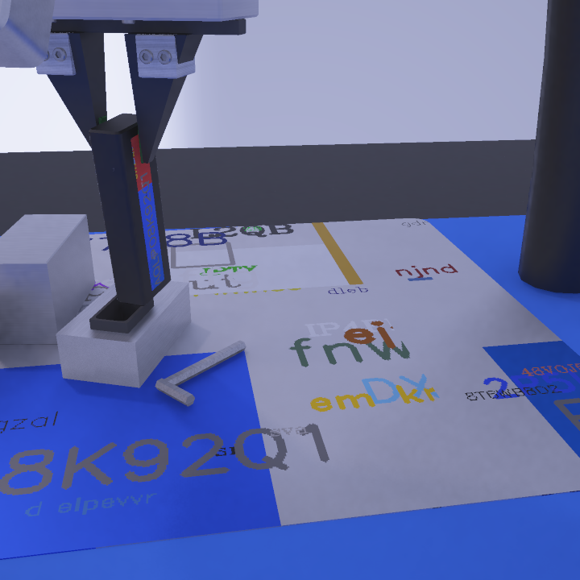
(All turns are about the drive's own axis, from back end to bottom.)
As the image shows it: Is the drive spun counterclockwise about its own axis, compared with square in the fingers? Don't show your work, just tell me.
No

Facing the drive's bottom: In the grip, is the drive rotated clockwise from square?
No

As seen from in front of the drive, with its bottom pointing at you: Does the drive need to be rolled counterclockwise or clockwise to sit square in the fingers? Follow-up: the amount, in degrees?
Clockwise, 7 degrees

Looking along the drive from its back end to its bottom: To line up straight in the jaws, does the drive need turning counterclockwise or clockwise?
Counterclockwise
